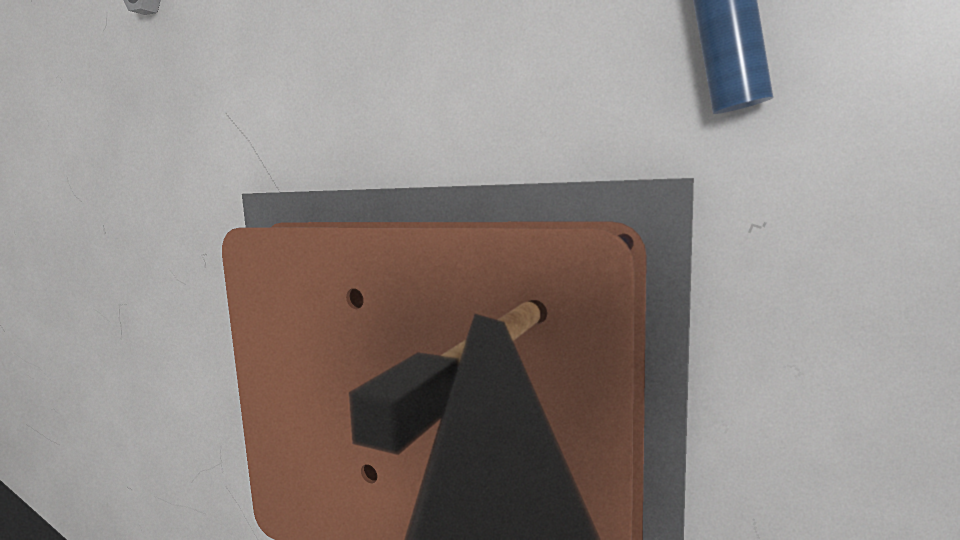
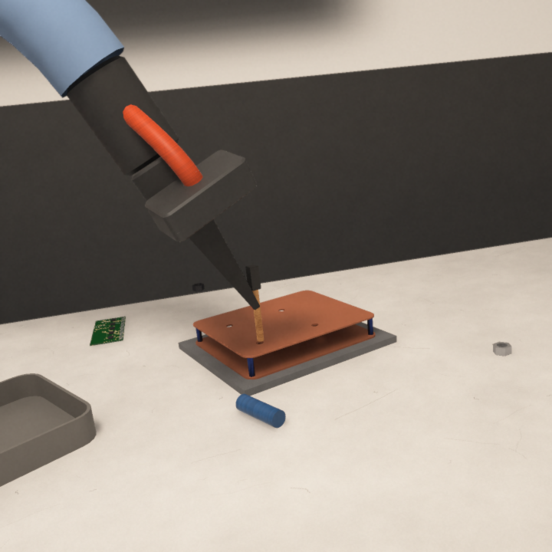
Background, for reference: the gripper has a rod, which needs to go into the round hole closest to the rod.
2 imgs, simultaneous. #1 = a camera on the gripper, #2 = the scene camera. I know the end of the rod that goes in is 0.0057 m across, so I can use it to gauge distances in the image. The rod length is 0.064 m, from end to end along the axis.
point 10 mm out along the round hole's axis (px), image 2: [258, 331]
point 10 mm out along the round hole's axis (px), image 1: [520, 322]
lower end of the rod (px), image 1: [528, 313]
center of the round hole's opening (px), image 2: [259, 342]
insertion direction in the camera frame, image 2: [0.10, 0.96, 0.27]
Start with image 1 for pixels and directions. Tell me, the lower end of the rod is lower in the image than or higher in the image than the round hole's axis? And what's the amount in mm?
0.1 mm higher
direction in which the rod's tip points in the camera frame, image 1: [0.43, -0.17, 0.89]
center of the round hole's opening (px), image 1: [535, 312]
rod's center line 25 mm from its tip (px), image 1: [486, 343]
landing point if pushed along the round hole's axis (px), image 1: [531, 311]
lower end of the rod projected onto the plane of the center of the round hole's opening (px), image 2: [260, 342]
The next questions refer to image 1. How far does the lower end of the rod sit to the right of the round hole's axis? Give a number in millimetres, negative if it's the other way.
-0.9
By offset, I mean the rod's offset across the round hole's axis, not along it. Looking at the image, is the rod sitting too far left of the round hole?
Yes
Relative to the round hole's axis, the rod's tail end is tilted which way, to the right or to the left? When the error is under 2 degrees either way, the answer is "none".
none
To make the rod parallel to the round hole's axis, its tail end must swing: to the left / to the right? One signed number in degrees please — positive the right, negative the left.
0
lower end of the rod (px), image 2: [260, 340]
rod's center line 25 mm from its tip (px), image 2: [257, 311]
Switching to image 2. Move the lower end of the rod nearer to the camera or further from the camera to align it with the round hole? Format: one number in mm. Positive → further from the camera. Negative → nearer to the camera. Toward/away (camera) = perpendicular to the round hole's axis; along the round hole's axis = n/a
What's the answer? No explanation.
-0.3
